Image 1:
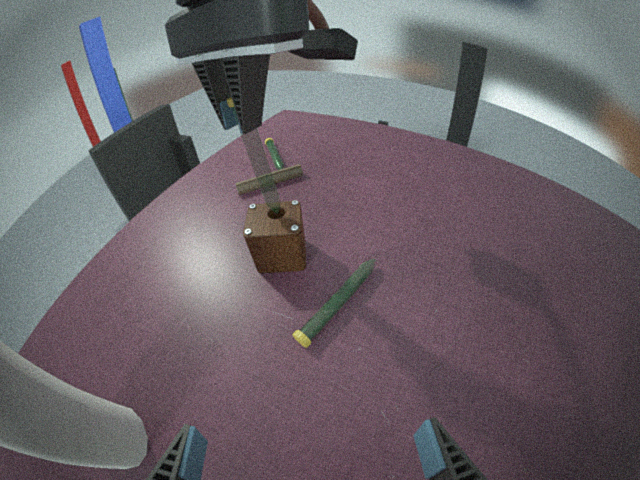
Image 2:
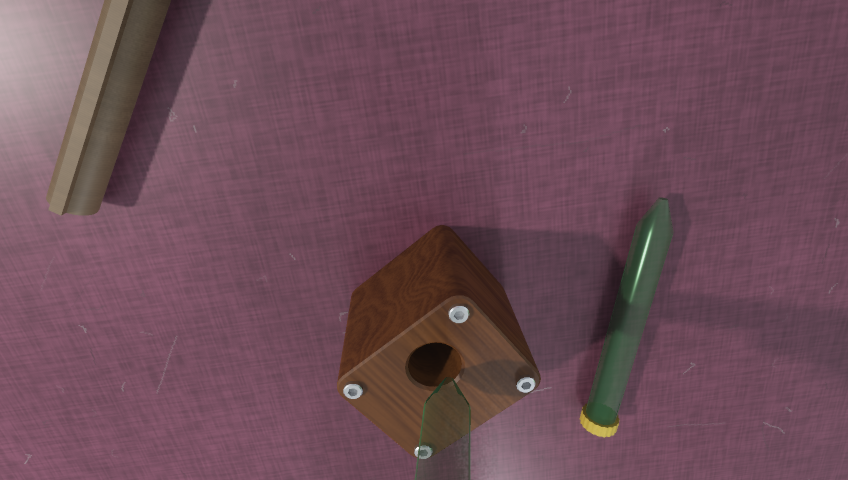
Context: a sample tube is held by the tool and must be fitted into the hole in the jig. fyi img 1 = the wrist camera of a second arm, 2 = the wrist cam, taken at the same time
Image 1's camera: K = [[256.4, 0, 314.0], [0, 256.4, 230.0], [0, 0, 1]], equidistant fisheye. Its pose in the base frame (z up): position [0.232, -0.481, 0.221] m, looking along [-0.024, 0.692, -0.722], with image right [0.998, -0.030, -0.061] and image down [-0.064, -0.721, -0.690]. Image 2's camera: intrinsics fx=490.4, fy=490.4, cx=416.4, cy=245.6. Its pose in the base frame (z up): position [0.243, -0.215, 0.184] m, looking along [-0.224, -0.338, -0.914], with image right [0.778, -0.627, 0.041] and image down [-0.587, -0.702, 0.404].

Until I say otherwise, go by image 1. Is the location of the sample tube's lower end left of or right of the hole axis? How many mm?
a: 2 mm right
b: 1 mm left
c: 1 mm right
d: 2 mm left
c
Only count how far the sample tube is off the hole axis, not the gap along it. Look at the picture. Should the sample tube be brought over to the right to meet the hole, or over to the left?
left
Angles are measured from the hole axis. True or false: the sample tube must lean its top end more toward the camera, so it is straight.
True
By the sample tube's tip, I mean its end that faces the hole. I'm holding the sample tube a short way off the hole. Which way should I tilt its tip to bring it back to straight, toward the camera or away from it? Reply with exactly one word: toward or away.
away
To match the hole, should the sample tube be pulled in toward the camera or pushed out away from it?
Pushed out
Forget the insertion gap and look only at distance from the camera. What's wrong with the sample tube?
Too close to the camera.
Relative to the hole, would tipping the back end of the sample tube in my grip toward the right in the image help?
Yes
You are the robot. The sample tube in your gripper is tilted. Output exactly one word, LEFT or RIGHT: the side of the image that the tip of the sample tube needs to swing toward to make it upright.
LEFT
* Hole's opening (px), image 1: (276, 212)
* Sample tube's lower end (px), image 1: (277, 212)
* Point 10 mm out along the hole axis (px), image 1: (274, 204)
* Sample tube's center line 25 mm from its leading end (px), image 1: (269, 190)
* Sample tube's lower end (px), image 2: (449, 381)
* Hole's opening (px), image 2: (435, 367)
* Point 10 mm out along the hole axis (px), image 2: (437, 388)
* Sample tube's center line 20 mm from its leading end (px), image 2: (445, 430)
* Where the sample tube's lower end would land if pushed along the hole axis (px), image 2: (447, 372)
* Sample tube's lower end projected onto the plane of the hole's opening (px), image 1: (277, 215)
